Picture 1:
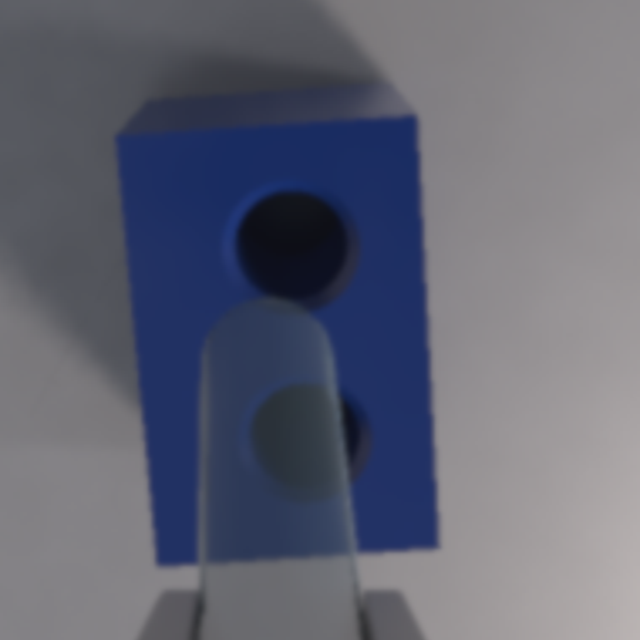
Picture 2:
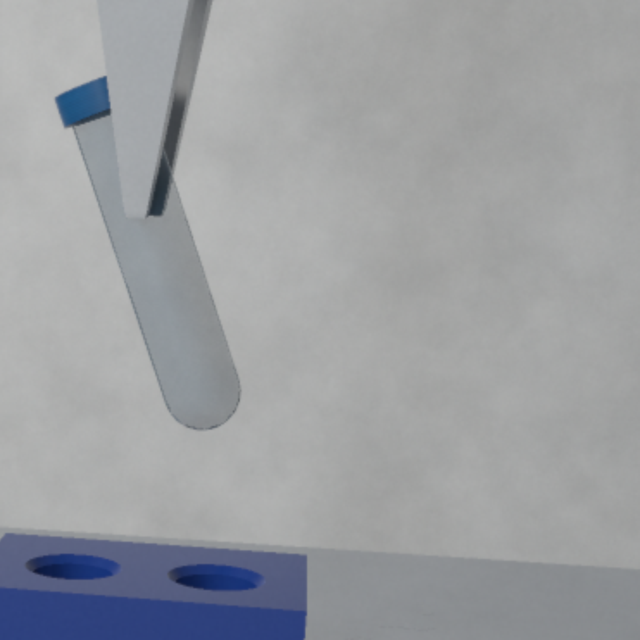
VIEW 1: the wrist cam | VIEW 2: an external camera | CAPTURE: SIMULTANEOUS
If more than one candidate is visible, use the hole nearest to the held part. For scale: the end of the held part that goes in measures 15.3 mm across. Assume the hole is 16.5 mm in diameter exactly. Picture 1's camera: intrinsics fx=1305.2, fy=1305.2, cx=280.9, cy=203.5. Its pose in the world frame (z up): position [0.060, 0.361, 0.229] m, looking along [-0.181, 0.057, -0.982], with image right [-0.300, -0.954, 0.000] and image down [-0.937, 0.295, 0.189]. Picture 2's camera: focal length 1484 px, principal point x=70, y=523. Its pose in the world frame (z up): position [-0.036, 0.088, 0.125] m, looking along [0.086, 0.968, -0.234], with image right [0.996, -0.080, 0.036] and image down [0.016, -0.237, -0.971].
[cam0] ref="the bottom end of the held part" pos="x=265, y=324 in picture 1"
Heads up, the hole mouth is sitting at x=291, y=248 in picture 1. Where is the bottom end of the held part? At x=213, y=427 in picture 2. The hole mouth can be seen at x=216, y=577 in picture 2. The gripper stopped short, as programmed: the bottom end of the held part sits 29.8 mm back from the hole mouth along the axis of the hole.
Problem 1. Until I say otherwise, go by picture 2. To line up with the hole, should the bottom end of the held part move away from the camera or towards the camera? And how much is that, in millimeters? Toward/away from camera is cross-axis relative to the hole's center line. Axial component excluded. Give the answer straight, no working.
towards, 3.7 mm
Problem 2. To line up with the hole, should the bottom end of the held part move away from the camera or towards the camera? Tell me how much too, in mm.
towards, 3.7 mm
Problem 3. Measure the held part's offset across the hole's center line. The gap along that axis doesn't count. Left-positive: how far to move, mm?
-2.3 mm
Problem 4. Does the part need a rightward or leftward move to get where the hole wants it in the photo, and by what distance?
Rightward, 2.3 mm
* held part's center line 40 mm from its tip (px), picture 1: x=278, y=580
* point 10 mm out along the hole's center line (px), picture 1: x=291, y=264
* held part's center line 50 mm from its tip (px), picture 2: x=133, y=183
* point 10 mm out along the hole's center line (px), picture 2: x=219, y=528
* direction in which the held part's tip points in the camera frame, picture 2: [0.33, 0.93, 0.18]
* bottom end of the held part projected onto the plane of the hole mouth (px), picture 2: x=205, y=571
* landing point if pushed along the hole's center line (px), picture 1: x=267, y=266
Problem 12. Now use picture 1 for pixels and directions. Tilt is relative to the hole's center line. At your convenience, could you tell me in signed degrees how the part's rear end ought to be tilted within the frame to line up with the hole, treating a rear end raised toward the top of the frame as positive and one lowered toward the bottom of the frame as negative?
+21°
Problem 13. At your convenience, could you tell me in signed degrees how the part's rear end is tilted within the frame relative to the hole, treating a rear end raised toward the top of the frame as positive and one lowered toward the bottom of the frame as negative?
-21°
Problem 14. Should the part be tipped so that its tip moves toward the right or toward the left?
Its tip should move toward the right.
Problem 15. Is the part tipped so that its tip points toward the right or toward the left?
Its tip points toward the left.
